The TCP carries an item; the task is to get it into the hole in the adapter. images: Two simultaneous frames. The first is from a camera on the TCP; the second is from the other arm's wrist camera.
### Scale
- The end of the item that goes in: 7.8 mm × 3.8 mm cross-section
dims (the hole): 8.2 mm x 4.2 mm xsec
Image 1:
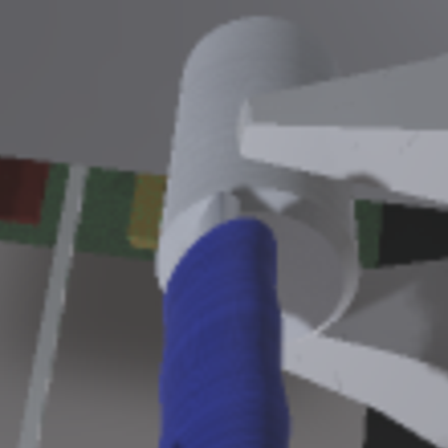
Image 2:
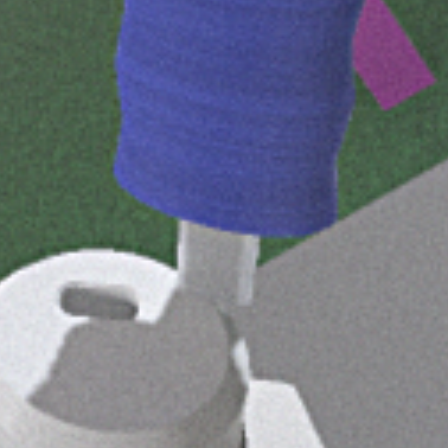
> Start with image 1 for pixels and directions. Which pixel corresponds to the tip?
[218, 213]

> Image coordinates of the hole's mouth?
[225, 281]

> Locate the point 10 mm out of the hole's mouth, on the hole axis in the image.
[222, 332]

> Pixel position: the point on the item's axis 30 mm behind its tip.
[220, 388]

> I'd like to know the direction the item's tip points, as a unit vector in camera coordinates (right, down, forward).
[0.07, -0.54, 0.84]

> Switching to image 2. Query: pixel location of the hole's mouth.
[99, 300]

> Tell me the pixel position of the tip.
[214, 288]

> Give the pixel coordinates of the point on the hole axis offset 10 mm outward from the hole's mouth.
[103, 221]

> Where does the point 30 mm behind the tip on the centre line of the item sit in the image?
[233, 42]

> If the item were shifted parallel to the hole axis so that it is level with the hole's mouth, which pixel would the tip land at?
[214, 292]

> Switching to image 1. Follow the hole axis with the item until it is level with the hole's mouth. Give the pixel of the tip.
[218, 210]

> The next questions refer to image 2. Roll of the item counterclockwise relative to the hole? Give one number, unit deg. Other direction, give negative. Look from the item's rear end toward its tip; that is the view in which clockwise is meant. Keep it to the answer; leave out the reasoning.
-17

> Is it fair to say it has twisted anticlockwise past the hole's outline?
No

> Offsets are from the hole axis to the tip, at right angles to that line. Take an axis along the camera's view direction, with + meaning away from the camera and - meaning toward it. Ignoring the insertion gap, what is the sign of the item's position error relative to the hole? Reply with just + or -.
+

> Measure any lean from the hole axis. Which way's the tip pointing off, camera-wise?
Away from the camera.

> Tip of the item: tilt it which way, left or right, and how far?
2° to the left
